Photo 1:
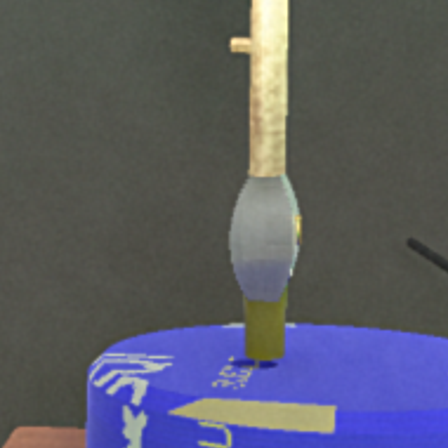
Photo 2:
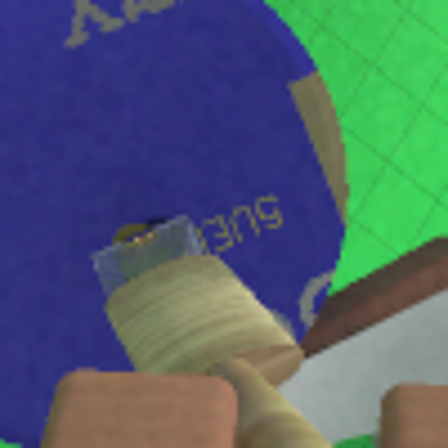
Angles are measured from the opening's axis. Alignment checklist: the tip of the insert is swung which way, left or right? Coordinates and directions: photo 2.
left

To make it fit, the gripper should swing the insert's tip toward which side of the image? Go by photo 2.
Right

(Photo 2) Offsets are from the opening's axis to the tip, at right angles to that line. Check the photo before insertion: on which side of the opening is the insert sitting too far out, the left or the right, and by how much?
The left, 2.0 mm
